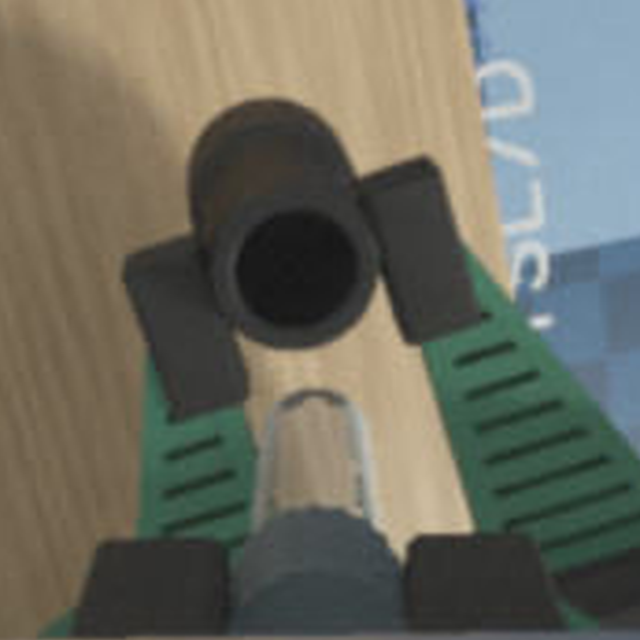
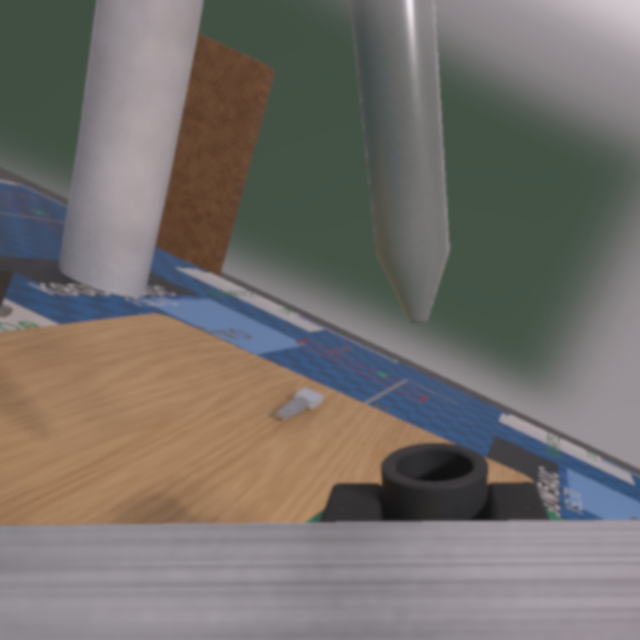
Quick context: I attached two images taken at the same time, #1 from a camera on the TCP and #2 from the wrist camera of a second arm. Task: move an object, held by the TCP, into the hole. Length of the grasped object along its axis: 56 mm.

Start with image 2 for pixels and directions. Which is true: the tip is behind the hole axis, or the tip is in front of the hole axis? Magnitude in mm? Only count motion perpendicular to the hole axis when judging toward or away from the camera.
6 mm in front
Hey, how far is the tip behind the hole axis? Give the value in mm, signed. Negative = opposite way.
-6
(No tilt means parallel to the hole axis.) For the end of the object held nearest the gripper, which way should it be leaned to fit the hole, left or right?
right
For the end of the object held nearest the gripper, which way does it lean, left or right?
left
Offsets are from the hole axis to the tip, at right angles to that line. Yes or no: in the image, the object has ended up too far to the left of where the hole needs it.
Yes
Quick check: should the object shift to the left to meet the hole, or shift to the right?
It should shift to the right.
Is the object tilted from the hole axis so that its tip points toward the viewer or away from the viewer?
toward
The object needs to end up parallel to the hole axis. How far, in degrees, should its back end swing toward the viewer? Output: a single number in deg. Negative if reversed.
5.6
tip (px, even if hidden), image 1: (314, 409)
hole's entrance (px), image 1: (295, 272)
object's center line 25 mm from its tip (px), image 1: (315, 496)
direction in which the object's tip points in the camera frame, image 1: [0.01, -0.40, 0.92]
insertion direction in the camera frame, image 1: [-0.09, -0.46, 0.88]
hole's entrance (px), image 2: (434, 463)
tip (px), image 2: (418, 321)
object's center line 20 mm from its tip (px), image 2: (406, 173)
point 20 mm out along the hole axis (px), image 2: (433, 354)
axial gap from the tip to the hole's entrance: 27 mm
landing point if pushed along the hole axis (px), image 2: (421, 477)
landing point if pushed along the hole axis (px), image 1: (291, 324)
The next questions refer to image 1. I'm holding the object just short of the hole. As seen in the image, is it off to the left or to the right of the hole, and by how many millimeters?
To the left, 2 mm
